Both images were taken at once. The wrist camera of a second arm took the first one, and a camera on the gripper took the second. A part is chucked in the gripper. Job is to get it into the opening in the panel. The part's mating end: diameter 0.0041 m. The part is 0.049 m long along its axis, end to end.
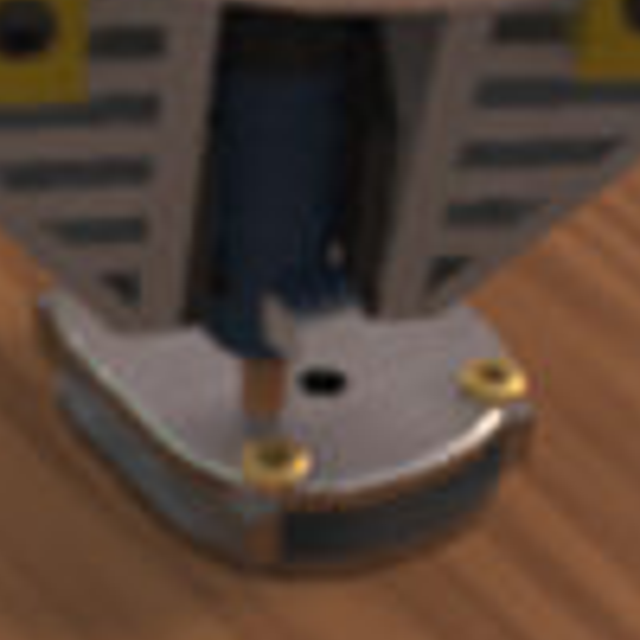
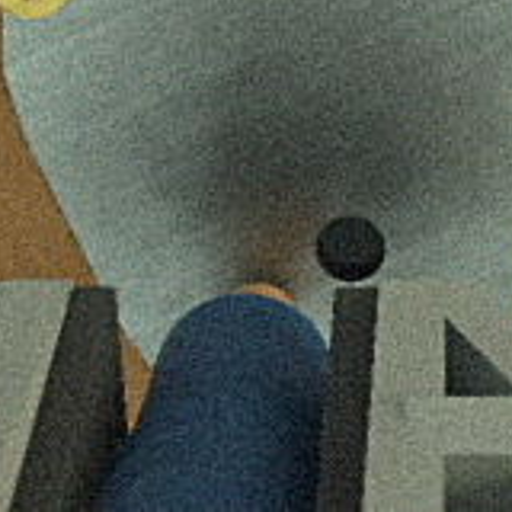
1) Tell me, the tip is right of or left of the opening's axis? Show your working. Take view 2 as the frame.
Tip at (259, 313), opening at (350, 249)
Gap along the axis ≈ 1.1 mm
Pushed straight in, it lands at (261, 305)
Its miss has a component of 76.8 px left
Scale that way ≈ 16.34 px/mm
Offset = 76.8 / 16.34 = 4.7 mm
Final answer: Left
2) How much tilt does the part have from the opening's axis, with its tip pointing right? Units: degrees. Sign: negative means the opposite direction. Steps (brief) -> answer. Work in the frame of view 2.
Tip at (259, 313)
20 mm back along its center line: (216, 504)
If it were straight, that would be at (212, 511)
The difference has a component of 2.8 px right
At about 20.18 px/mm, that's 2.8 / 20.18 = 0.1 mm
Its tail end leans asin(0.1 / 20) = 0° that way
Final answer: 0
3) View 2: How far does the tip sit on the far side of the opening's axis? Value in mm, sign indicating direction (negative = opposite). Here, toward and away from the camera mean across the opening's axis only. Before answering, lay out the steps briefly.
View 2: tip at (259, 313), opening at (350, 249)
View 1: tip at (263, 402), opening at (322, 382)
Let g be the gap along the axis, d the offset away from view 2's camera, and s the offset to the right in view 2
s ≈ -4.7 mm
In view 2 it looks 4.4 mm out along the axis: 0.43 g + 0.9 d + 0.04 s = 4.4
In view 1 it looks -1.9 mm out along the axis: 0.79 g - 0.61 d - 0.01 s = -1.9
Solving: g = 1.1 mm, d = 4.6 mm
Final answer: 4.6
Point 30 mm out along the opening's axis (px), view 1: (334, 80)
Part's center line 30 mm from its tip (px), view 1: (274, 93)
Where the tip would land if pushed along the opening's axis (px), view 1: (263, 412)
